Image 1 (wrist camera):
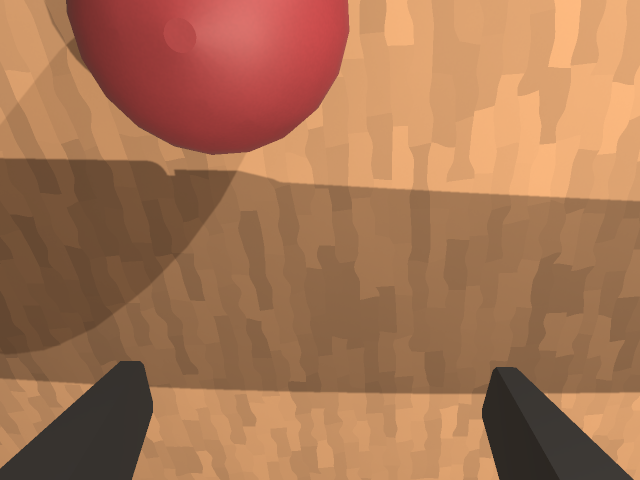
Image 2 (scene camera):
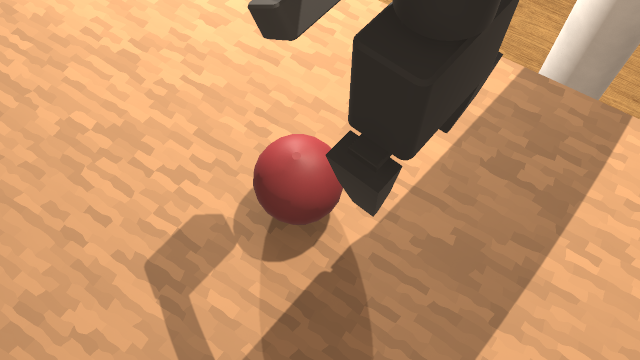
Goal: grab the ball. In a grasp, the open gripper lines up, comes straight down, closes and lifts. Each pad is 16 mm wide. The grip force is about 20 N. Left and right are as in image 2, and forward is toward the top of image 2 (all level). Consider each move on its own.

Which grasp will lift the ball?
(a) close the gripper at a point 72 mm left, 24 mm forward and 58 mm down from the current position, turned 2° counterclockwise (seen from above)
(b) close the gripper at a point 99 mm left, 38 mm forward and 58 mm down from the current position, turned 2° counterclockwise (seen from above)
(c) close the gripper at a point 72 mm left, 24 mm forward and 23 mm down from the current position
(a)
